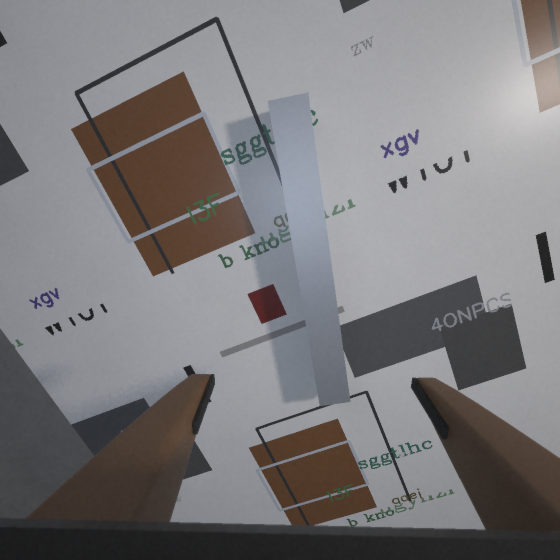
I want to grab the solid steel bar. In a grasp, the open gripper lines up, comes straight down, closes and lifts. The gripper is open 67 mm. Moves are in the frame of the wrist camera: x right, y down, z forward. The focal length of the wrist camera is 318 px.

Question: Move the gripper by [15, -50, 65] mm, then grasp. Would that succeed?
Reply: Yes.

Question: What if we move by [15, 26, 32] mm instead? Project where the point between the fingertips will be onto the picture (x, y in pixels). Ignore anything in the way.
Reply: [338, 416]
